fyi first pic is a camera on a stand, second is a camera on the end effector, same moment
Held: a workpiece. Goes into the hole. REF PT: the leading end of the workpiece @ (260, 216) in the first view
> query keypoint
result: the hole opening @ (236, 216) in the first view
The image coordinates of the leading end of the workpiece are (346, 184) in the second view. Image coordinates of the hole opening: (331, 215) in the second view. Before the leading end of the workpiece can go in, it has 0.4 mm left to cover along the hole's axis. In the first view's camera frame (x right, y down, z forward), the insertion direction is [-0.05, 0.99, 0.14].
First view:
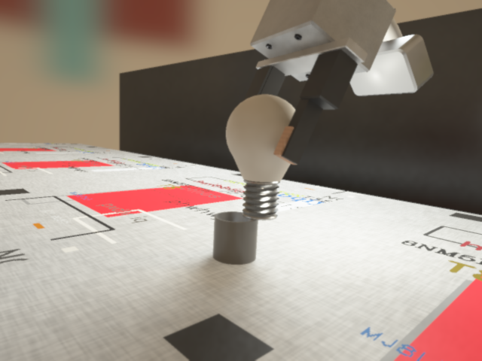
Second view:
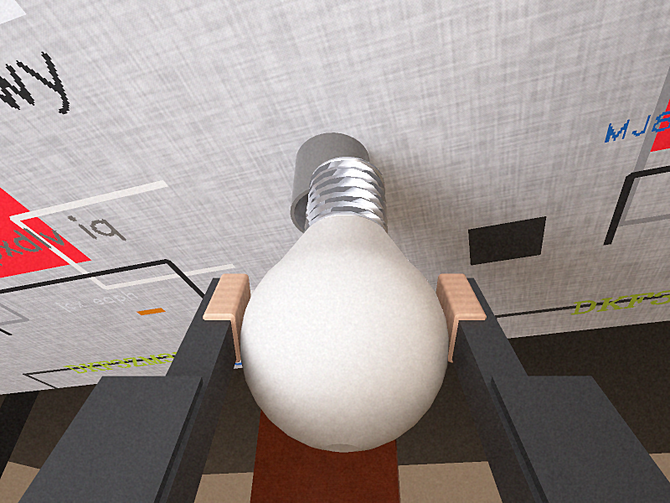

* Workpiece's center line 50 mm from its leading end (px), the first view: (263, 144)
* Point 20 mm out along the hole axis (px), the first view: (237, 188)
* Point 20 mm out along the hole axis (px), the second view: (330, 258)
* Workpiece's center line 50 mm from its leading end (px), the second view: (344, 314)
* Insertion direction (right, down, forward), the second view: [0.01, -0.79, 0.61]
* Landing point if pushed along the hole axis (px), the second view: (346, 183)
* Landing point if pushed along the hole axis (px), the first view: (259, 216)

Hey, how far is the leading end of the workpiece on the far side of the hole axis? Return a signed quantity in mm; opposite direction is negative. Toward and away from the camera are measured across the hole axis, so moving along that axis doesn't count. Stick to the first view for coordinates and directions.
3

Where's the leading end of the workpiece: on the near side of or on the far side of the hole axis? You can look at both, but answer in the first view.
Far side

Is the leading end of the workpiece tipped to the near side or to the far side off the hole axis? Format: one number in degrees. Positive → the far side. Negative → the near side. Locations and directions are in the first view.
-1

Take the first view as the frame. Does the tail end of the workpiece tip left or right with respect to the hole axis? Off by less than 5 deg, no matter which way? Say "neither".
neither

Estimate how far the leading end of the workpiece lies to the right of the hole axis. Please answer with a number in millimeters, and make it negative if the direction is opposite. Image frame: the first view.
16

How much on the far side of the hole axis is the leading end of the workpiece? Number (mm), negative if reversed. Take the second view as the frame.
-16

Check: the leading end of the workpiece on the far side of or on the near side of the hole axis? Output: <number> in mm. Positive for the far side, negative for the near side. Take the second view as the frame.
-16

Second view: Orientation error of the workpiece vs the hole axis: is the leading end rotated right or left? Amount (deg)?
Right, 1 deg
